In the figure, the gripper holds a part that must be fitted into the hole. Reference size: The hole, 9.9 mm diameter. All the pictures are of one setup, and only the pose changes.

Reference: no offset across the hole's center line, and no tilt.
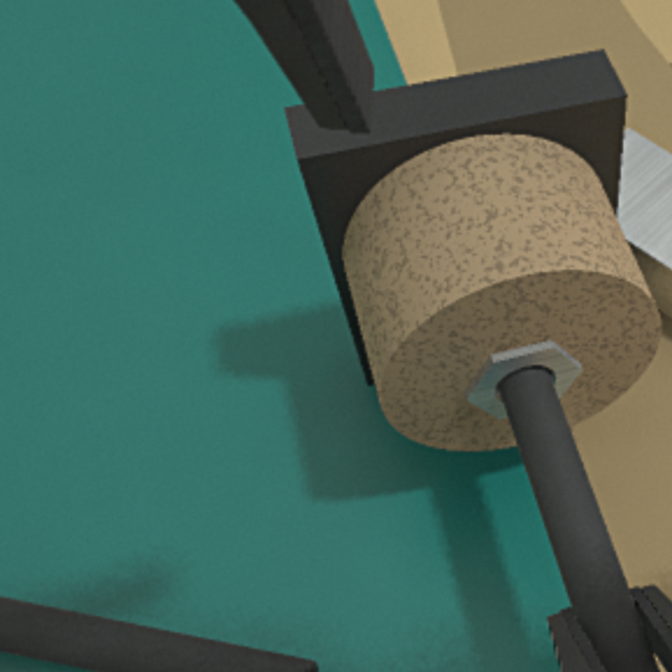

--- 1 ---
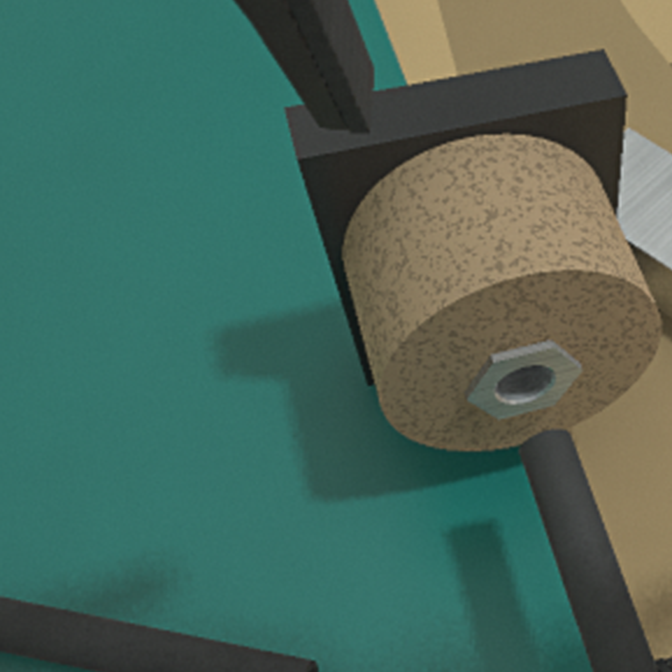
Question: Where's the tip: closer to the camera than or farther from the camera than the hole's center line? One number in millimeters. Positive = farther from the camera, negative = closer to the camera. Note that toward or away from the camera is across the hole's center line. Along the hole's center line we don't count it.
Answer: 1

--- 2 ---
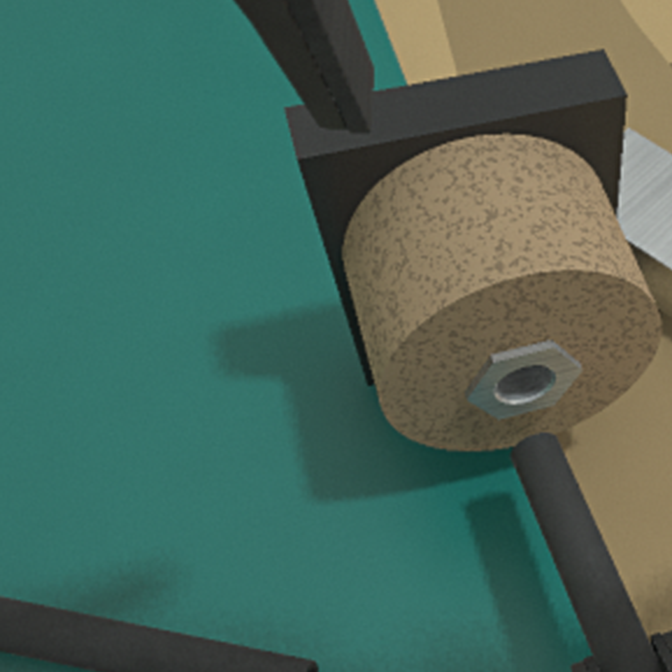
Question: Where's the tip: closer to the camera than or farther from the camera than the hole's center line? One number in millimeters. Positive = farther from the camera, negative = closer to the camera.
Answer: 13

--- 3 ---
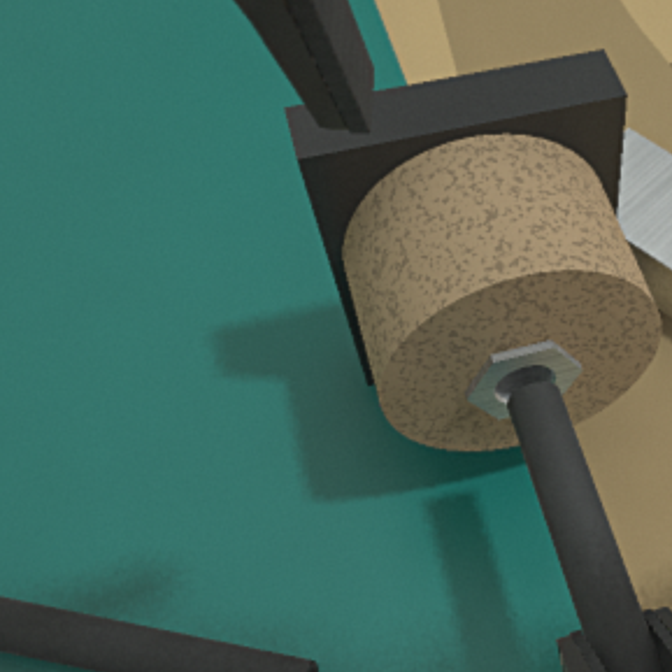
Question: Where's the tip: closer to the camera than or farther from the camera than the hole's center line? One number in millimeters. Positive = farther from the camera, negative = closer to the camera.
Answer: -3

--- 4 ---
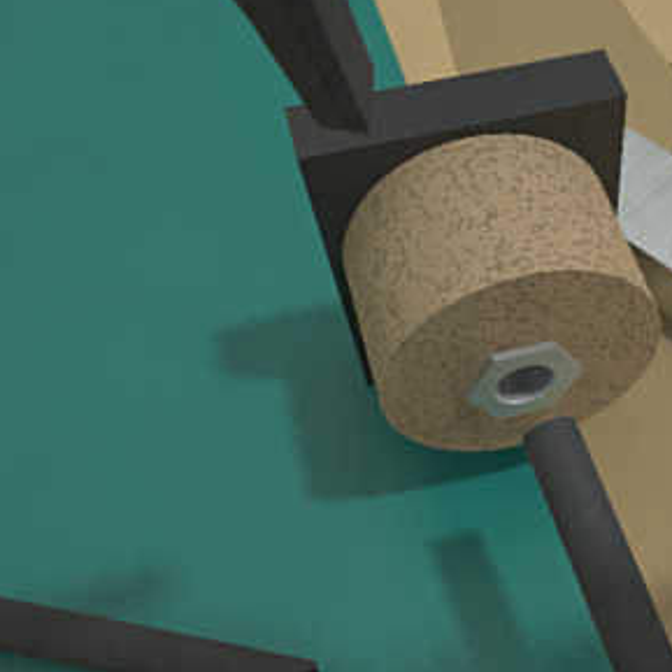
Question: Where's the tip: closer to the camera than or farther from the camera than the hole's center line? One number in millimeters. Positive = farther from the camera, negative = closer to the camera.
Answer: -7

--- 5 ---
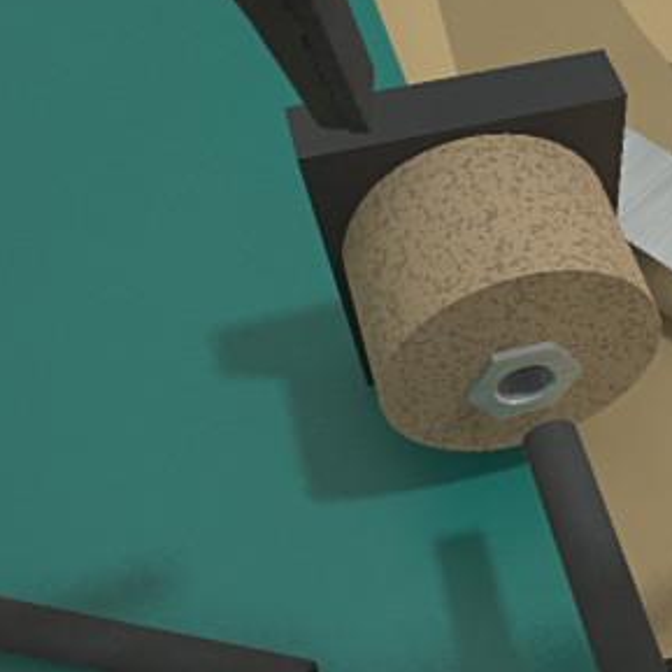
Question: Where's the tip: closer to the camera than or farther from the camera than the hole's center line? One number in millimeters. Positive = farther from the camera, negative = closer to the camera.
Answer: -5

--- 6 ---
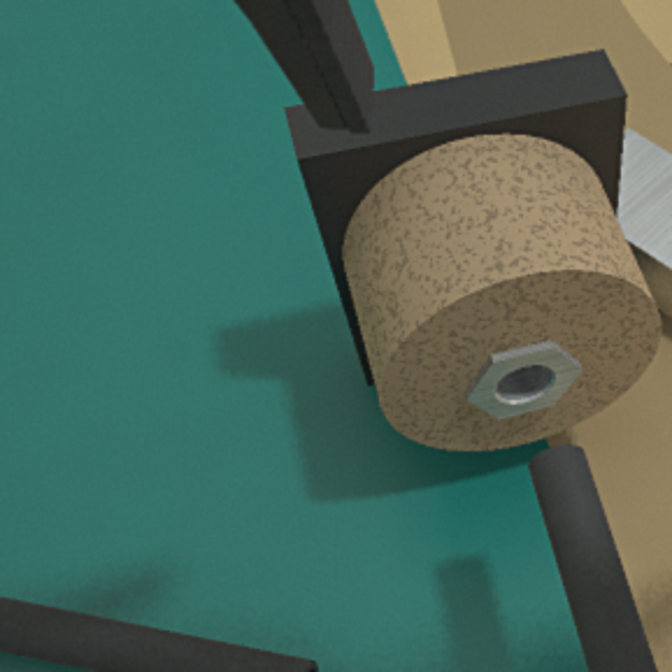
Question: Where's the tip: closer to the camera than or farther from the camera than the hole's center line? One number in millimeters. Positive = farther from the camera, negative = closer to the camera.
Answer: -6

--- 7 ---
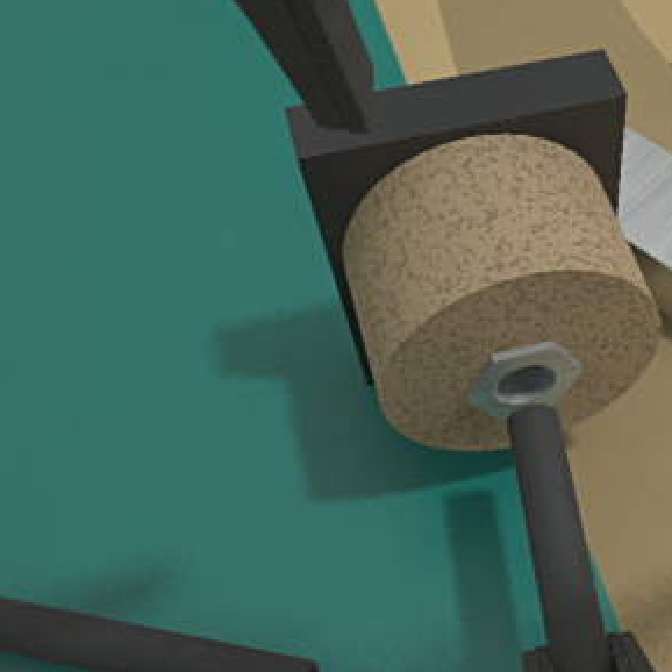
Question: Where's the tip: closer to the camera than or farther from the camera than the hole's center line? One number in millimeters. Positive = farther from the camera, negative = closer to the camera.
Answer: 5
